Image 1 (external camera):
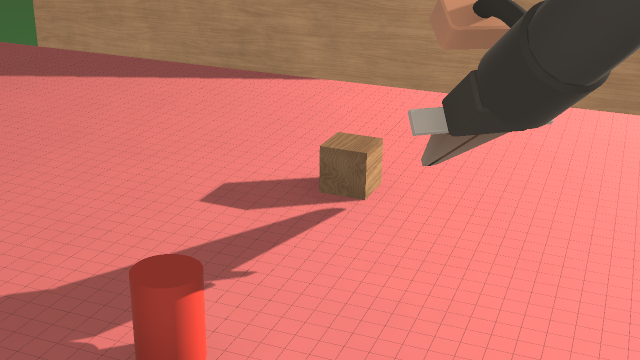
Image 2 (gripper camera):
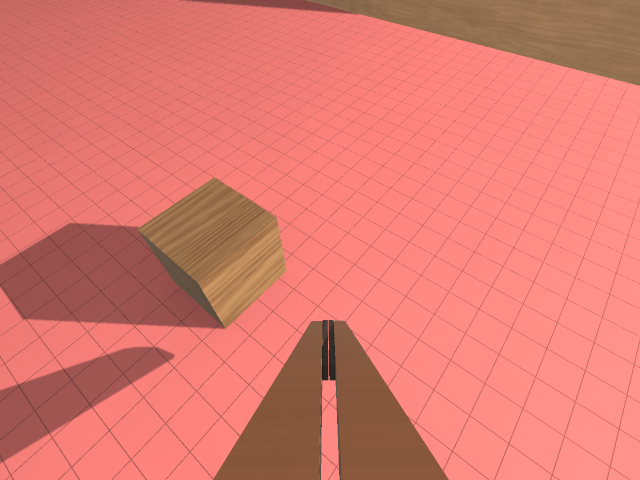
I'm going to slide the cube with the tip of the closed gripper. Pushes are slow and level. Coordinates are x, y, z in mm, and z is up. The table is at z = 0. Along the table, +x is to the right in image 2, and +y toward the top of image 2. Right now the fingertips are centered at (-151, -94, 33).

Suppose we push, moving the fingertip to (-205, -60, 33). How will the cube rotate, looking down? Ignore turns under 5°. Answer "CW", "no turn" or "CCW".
CW

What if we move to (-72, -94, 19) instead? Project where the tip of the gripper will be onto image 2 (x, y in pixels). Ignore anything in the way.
(537, 339)

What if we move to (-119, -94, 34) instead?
(421, 324)
